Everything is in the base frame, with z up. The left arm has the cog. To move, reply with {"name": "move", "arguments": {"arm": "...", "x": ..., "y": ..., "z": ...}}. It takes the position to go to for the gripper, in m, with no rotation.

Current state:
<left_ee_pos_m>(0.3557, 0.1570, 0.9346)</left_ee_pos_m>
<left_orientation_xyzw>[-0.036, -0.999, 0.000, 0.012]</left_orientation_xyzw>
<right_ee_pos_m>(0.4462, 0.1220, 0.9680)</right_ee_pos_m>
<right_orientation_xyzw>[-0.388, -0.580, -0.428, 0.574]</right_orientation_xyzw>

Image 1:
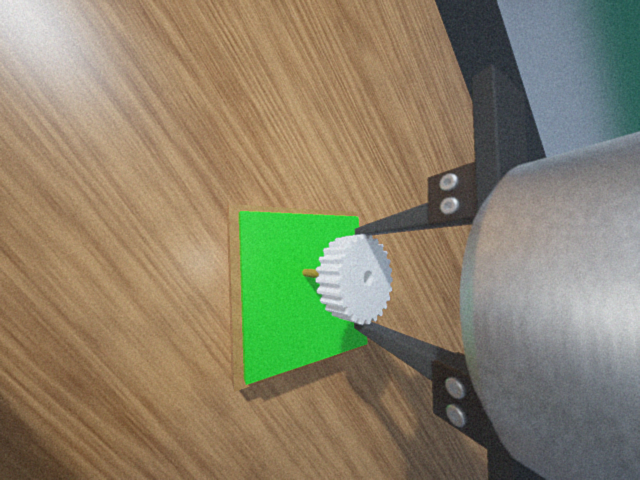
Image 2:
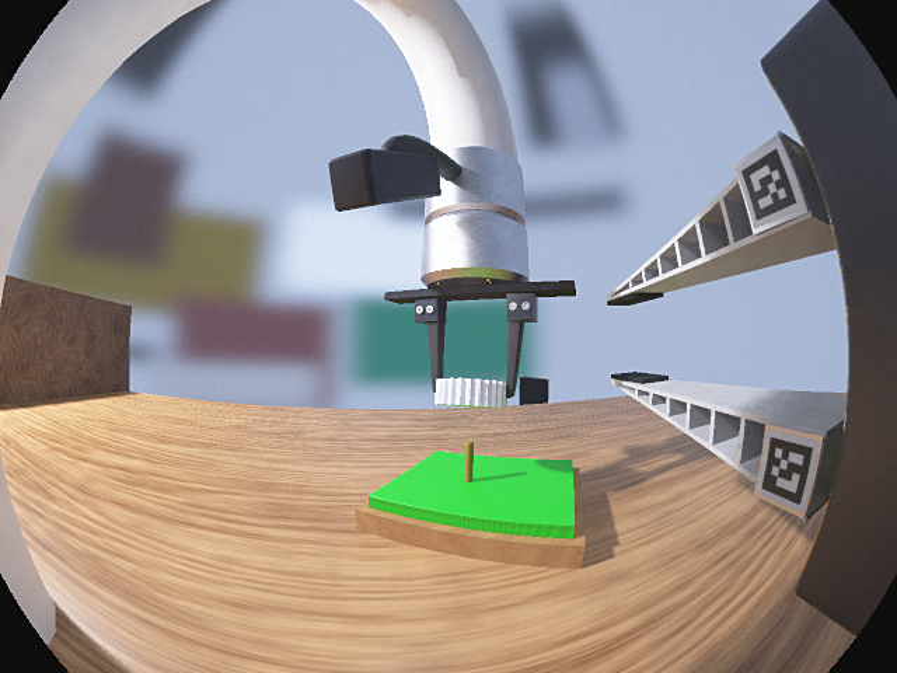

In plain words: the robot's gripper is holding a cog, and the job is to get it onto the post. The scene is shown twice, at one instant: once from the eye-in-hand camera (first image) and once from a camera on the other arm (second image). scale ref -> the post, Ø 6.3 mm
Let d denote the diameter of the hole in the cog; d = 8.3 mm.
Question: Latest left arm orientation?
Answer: [-0.036, -0.999, 0.000, 0.012]
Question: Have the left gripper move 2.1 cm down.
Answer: {"name": "move", "arguments": {"arm": "left", "x": 0.3557, "y": 0.1570, "z": 0.9136}}
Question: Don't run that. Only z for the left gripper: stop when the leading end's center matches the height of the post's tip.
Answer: {"name": "move", "arguments": {"arm": "left", "x": 0.3557, "y": 0.1570, "z": 0.9111}}
